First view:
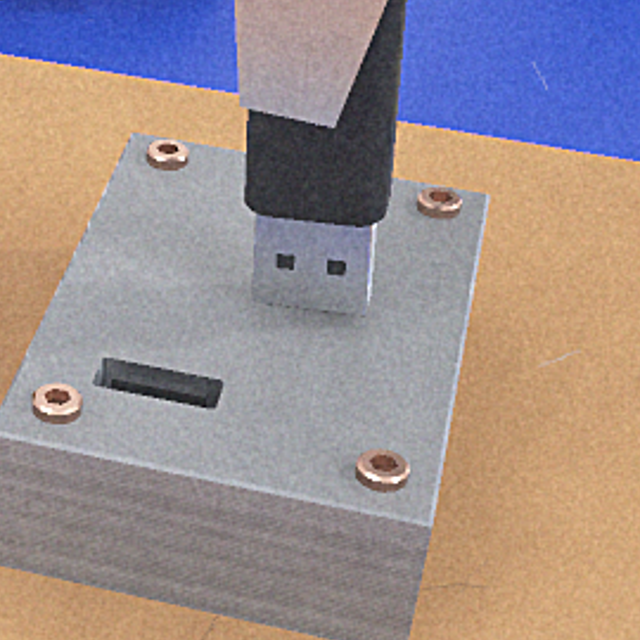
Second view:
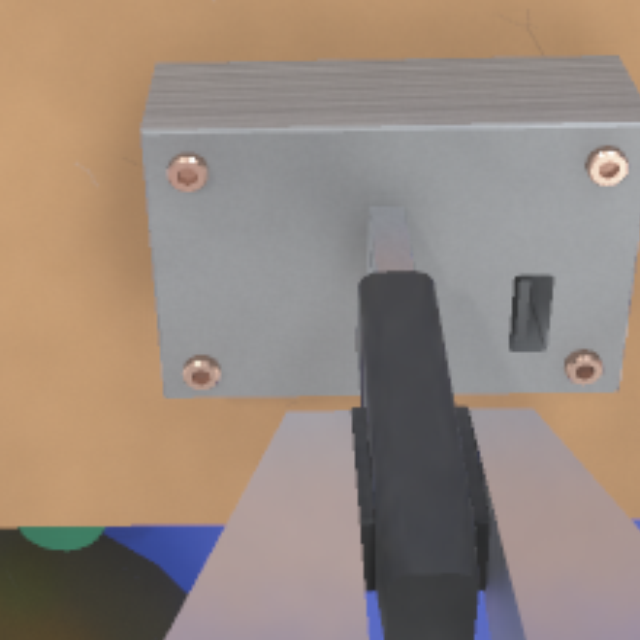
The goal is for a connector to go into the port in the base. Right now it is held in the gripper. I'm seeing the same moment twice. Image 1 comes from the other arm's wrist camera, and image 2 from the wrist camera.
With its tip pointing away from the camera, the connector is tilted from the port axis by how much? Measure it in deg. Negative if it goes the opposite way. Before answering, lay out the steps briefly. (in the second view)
Tip at [386, 242]
30 mm back along its center line: [410, 448]
If it were straight, that would be at [409, 432]
The difference has a component of 16.7 px further from the camera
At about 7.36 px/mm, that's 16.7 / 7.36 = 2.3 mm
Its rear end leans asin(2.3 / 30) = 4° that way, so its tip points nearer to the camera
Answer: -4

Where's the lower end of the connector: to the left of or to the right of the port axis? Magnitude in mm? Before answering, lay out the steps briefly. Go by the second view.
Tip at [386, 242], port at [531, 314]
Gap along the axis ≈ 0.6 mm
Pushed straight in, it lands at [385, 239]
Its miss has a component of 127.1 px to the left
Scale that way ≈ 7.87 px/mm
Offset = 127.1 / 7.87 = 16.1 mm
Answer: 16.1 mm left

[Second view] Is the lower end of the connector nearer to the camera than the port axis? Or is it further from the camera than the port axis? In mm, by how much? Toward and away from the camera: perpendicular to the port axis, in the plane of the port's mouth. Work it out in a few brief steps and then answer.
The second view: tip at [386, 242], port at [531, 314]
The first view: tip at [311, 298], port at [158, 382]
Let g be the gap along the axis, d the offset away from the second view's camera, and s the offset to the right in the second view
s ≈ -16.1 mm
In the second view it looks -12.2 mm out along the axis: 0.68 g + 0.73 d + 0.06 s = -12.2
In the first view it looks 15.1 mm across the axis (right is positive): -1.0 d + 0.05 s = 15.1
Solving: g = 0.6 mm, d = -15.9 mm
Answer: 15.9 mm nearer

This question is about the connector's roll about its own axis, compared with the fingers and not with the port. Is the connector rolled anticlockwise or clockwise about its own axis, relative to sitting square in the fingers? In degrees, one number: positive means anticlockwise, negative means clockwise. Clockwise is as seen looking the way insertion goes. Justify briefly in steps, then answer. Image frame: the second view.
Across its tip, its midline runs from [368, 242] to [404, 242]
Square in the fingers, that would run from [368, 242] to [404, 242]
So it's rolled about 0°
Answer: 0
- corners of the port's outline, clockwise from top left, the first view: [103, 356], [225, 380], [215, 410], [91, 385]
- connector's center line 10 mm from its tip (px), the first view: [316, 218]
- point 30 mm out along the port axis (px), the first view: [185, 119]
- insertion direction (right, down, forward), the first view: [-0.04, 0.81, 0.58]
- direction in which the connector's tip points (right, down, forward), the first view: [0.04, 0.82, 0.57]
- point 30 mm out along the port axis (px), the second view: [587, 511]
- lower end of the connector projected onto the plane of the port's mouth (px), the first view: [310, 303]

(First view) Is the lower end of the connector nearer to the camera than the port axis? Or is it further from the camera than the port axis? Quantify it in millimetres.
17.5 mm further
